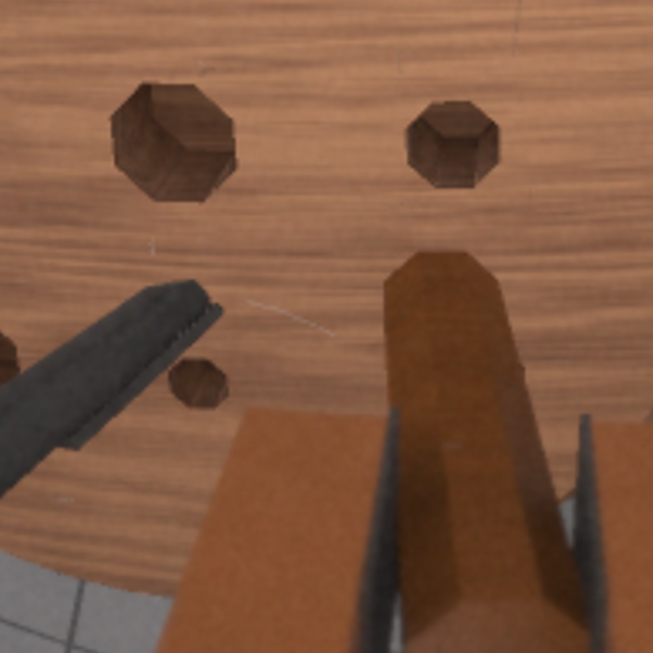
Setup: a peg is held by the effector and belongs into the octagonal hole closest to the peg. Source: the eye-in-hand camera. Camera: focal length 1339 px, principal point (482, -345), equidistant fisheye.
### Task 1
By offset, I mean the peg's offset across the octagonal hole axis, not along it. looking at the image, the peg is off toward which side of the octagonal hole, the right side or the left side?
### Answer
the right side

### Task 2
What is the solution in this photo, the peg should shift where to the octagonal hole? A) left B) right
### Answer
A

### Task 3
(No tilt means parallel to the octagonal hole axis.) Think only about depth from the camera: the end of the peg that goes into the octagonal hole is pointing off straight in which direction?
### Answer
Away from the camera

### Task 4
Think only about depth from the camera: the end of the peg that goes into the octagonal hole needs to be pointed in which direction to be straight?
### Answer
Toward the camera

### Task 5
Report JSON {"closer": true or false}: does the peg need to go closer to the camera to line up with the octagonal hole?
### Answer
{"closer": true}

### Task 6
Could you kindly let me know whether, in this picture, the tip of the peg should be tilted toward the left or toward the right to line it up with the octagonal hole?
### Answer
The tip should be tilted toward the right.
